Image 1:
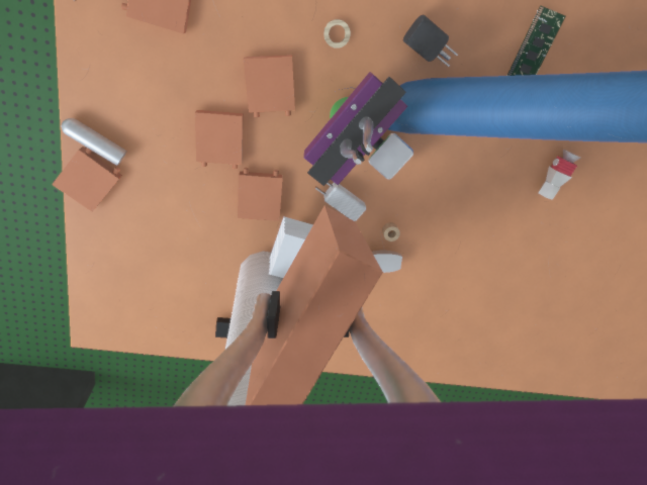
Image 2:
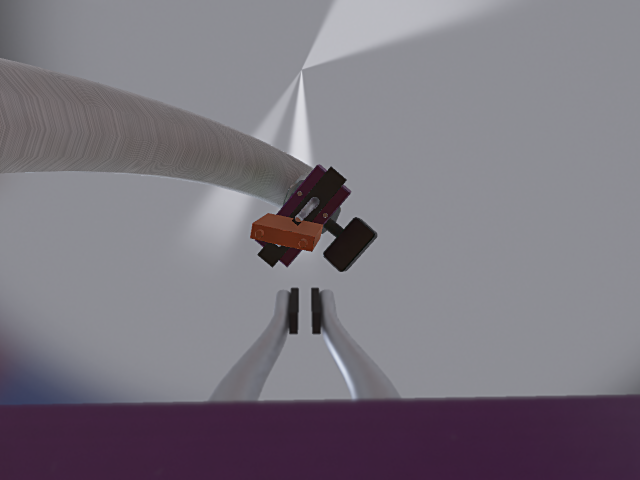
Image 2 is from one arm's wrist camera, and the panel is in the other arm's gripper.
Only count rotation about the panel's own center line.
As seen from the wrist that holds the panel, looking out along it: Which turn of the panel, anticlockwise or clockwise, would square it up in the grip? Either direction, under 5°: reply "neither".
Anticlockwise
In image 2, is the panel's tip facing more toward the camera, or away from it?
Toward
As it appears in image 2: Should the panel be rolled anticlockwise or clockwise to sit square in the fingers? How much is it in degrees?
Clockwise, 29°
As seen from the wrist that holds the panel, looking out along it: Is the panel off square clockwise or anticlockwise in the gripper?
Clockwise
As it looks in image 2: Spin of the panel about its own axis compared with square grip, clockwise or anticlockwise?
Anticlockwise
